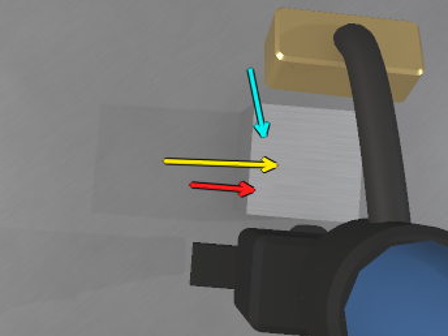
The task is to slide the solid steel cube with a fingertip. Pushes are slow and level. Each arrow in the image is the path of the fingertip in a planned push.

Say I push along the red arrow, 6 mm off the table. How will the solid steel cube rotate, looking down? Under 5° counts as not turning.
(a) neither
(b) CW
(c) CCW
c
